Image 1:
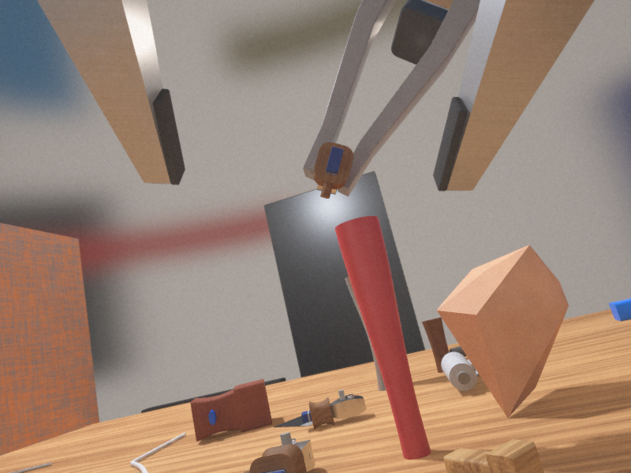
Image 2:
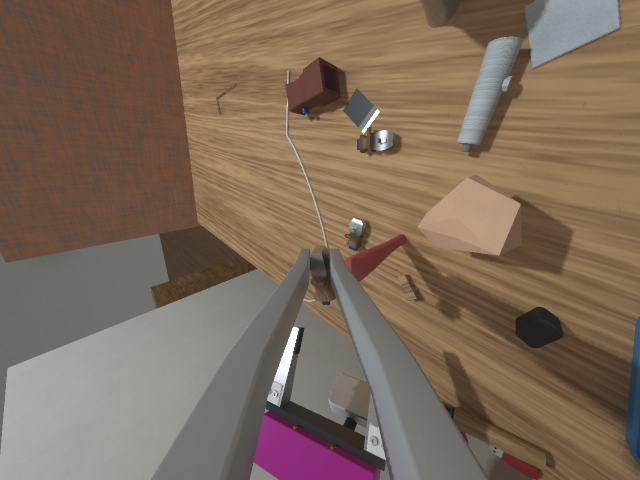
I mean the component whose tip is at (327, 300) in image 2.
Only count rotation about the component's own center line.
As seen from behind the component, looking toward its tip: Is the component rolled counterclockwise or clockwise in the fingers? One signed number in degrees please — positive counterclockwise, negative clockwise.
-13

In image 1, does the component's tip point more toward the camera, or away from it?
Toward
